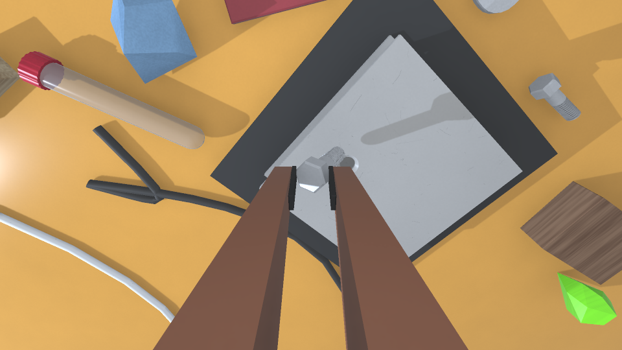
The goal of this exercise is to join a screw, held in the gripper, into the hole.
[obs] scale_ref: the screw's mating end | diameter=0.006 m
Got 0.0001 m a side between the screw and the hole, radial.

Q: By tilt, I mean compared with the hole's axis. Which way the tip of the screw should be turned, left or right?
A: It should be turned to the left.
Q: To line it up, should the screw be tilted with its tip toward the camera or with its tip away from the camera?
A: Tilt it 9° with its tip toward the camera.
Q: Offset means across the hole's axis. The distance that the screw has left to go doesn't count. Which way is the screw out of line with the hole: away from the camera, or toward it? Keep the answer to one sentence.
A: It is out of line toward the camera.
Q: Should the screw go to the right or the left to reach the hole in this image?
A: The right
